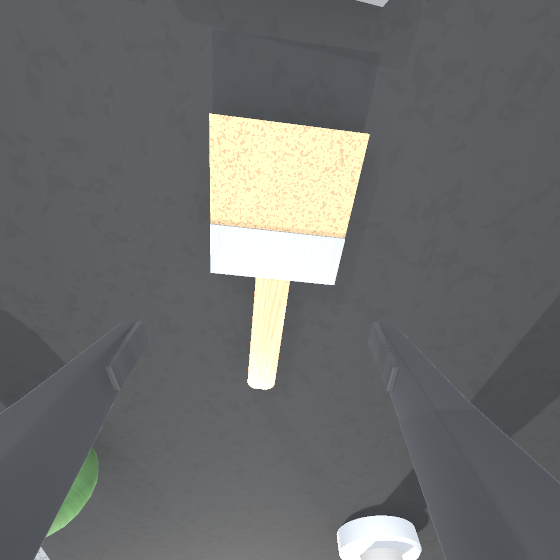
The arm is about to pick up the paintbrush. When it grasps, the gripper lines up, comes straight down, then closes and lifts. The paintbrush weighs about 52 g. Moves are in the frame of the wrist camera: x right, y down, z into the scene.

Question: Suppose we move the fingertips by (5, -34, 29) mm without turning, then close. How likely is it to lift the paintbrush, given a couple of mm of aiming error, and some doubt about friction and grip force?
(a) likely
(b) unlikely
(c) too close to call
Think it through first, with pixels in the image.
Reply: Open fingertips: (181, 255) and (360, 255)
Their height above the table: 9 mm
Way in: clear.
The fingers overlap it by 4 mm from their tips.
Width at the pads: 65 mm
Once gripped, the pads press on it about 5° from head-on.
Weight: about 52 g
Center of mass: (275, 255), 1 mm horizontally from the middle of where it's gripped
The pads can hold that.
Answer: a
